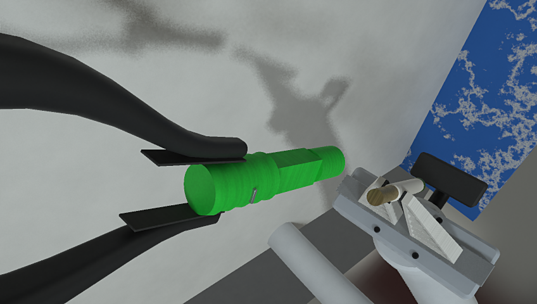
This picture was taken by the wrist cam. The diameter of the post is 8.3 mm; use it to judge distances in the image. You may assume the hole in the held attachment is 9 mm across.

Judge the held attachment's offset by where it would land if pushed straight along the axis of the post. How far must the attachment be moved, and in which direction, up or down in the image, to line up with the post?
20 mm down

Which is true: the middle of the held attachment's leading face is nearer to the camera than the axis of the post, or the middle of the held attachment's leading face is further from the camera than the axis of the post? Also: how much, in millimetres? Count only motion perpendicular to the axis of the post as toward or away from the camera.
16 mm further

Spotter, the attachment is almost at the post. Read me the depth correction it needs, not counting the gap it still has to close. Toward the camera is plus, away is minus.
+16 mm

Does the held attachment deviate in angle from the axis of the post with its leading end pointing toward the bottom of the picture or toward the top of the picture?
Up

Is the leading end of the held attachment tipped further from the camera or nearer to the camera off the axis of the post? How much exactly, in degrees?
12° nearer

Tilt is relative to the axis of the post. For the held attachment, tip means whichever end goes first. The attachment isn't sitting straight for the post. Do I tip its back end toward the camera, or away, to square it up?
Toward

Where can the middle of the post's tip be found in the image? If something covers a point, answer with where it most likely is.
(374, 197)

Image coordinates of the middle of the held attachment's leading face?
(331, 161)

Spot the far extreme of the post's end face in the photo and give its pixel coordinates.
(366, 198)

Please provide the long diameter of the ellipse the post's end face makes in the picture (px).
18

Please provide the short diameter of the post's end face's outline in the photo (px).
16

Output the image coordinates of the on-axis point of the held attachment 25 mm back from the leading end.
(300, 167)

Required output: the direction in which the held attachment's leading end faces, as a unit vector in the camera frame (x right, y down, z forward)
[0.68, -0.10, 0.72]

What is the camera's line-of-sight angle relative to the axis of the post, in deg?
18

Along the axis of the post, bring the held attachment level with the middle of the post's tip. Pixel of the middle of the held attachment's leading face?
(337, 161)

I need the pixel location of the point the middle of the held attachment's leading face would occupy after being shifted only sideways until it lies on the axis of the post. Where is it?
(370, 198)
